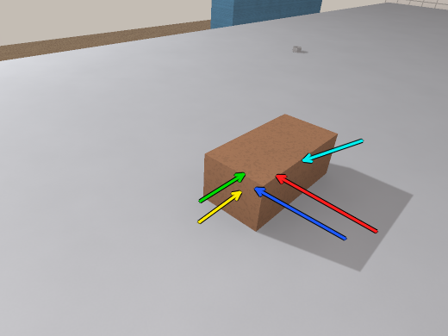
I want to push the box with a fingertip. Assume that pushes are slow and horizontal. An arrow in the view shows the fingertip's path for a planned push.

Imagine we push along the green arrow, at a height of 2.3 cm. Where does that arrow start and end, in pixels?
From (200, 201) to (243, 174)

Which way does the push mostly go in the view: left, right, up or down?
right

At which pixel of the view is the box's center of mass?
(272, 164)

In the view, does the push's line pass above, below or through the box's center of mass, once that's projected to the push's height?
Through it

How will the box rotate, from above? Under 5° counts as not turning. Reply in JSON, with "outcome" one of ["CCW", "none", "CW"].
{"outcome": "none"}
